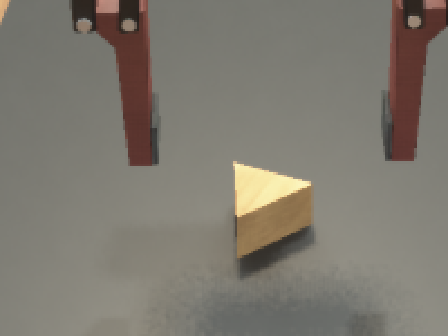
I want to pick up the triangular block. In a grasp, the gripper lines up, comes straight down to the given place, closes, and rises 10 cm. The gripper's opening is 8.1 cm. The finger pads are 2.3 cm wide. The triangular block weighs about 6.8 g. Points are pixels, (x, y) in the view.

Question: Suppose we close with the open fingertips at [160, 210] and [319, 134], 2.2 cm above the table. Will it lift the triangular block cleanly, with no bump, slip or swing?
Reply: No
